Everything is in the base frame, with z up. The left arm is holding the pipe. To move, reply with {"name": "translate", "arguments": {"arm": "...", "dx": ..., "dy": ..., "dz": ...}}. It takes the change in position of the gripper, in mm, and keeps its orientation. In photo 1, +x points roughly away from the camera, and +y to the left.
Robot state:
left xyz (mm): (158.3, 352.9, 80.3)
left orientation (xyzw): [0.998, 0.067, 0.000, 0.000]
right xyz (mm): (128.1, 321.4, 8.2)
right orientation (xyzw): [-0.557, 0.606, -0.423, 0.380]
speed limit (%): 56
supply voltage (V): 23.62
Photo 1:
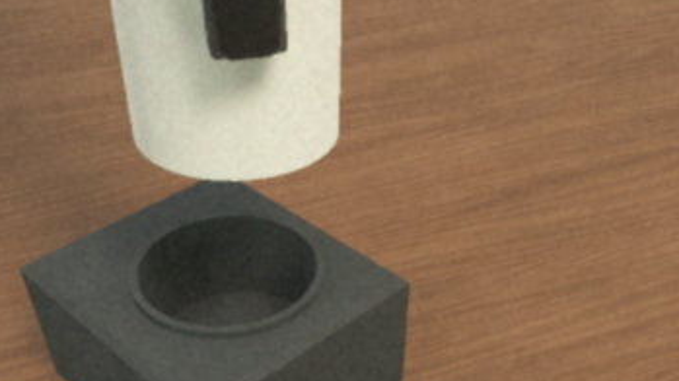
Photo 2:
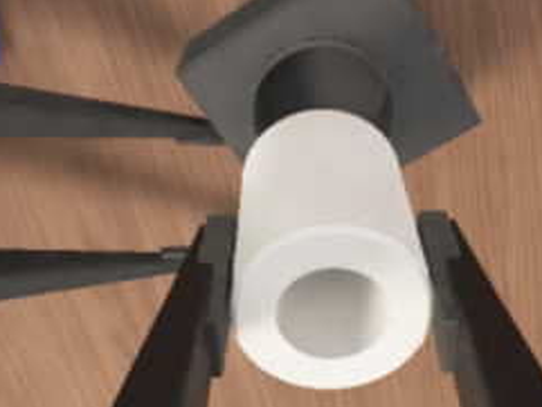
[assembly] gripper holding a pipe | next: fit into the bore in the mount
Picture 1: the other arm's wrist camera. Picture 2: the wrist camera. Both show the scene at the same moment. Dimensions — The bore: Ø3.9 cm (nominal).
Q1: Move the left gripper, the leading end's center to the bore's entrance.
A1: {"name": "translate", "arguments": {"arm": "left", "dx": 0.2, "dy": 5.2, "dz": -32.1}}
